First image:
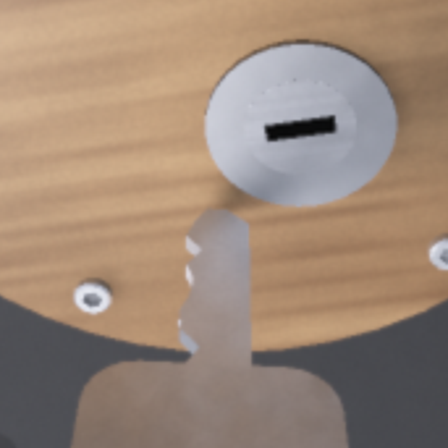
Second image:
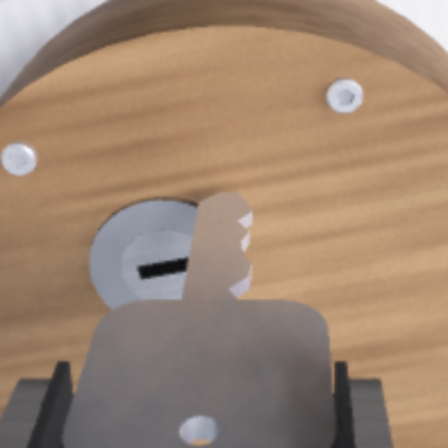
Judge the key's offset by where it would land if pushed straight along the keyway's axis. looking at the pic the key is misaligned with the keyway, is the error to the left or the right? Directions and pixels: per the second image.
to the right
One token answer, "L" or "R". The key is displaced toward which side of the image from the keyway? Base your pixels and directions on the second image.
R
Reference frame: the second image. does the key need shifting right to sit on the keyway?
no
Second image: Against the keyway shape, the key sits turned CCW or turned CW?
CW
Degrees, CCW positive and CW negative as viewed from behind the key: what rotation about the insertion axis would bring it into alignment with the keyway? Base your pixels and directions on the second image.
12°
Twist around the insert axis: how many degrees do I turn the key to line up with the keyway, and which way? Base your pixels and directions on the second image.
12°, counterclockwise
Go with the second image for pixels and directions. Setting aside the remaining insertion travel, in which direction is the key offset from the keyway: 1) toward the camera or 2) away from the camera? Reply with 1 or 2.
1
